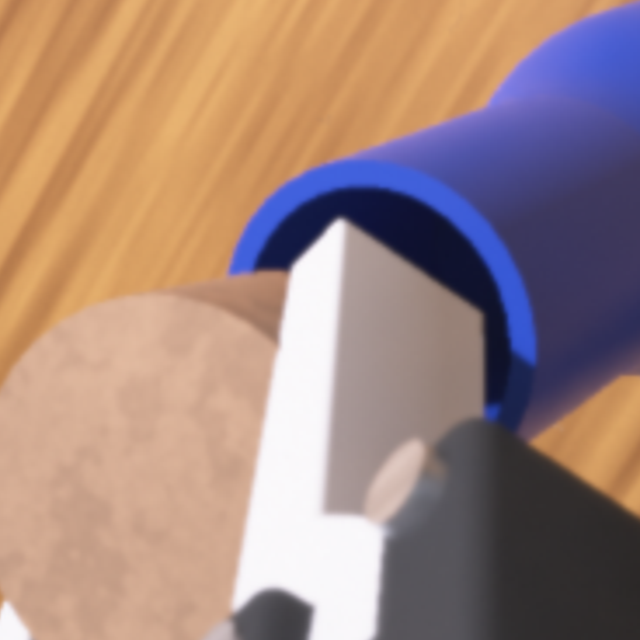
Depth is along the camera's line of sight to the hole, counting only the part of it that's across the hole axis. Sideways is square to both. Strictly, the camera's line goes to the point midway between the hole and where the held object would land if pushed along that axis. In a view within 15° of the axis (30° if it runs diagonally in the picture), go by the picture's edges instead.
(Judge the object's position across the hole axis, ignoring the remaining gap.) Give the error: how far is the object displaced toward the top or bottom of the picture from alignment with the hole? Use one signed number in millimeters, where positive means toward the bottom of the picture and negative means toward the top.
+4.3 mm

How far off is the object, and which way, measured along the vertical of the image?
4.3 mm toward the bottom

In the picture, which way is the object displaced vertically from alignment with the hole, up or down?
Down

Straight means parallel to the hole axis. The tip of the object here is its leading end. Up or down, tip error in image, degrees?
Down 2°

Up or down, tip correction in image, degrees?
Up 2°

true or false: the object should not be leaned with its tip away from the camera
true

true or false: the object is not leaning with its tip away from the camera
false
